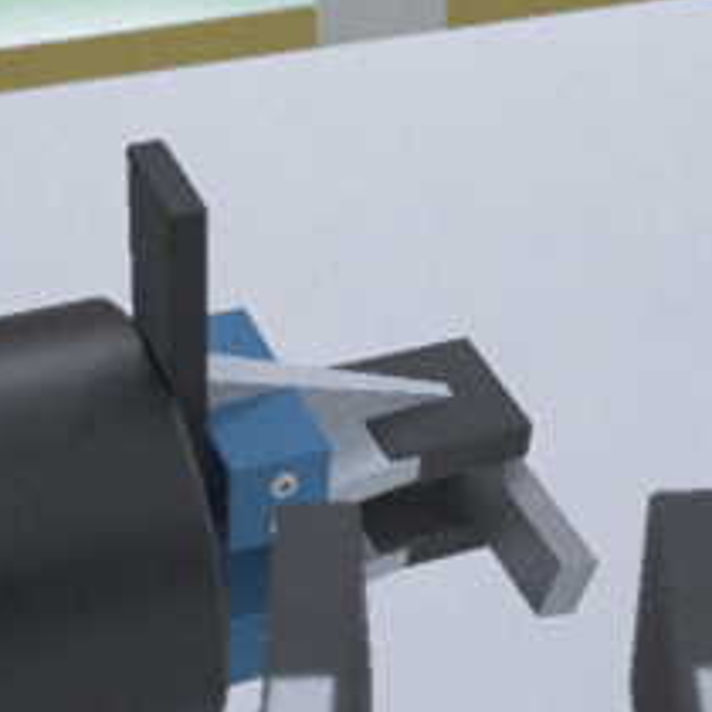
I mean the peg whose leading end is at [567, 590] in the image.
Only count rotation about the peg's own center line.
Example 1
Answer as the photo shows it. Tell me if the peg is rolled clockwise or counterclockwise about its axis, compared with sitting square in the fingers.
Clockwise
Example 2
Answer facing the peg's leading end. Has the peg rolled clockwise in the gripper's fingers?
Yes
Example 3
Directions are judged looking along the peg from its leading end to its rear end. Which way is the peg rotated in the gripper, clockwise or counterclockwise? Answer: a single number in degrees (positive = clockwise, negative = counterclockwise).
13.0
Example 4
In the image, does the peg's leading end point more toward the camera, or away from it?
Toward
